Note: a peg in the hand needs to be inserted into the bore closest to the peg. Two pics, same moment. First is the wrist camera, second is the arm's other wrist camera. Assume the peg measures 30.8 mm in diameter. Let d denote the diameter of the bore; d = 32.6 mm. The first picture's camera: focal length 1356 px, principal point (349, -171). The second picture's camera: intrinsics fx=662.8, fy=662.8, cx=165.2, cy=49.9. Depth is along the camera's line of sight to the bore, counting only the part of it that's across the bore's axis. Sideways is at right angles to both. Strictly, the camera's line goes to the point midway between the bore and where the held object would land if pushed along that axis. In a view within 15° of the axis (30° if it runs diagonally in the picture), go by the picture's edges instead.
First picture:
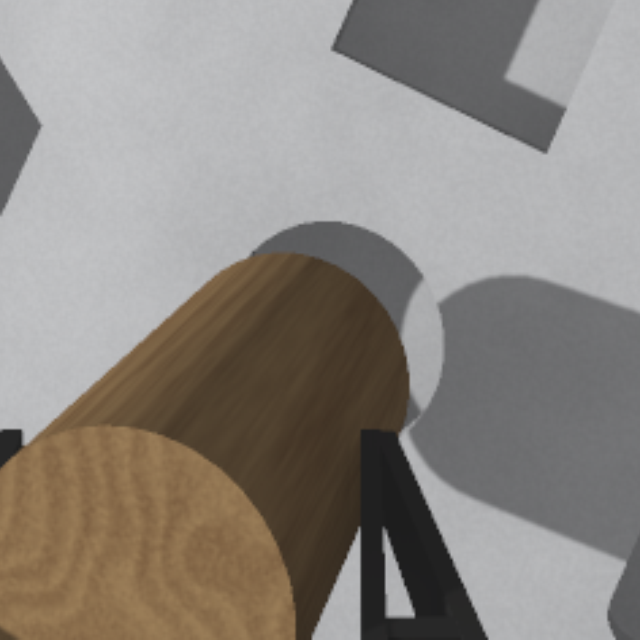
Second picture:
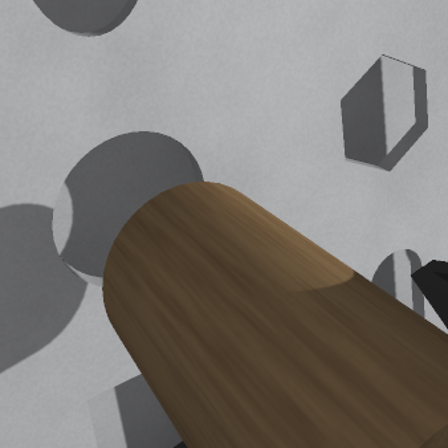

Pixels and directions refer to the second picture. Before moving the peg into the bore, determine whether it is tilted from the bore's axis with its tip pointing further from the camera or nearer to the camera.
further
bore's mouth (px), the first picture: (330, 338)
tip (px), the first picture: (288, 376)
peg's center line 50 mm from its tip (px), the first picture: (148, 570)
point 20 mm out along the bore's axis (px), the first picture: (294, 378)
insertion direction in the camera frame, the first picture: [0.21, 0.11, 0.97]
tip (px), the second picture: (190, 270)
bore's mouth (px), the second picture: (132, 210)
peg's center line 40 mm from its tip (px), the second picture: (344, 430)
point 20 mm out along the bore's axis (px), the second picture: (178, 258)
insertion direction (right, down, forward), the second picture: [-0.43, -0.19, 0.88]
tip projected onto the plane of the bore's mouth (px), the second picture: (135, 214)
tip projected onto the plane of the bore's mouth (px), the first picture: (329, 330)
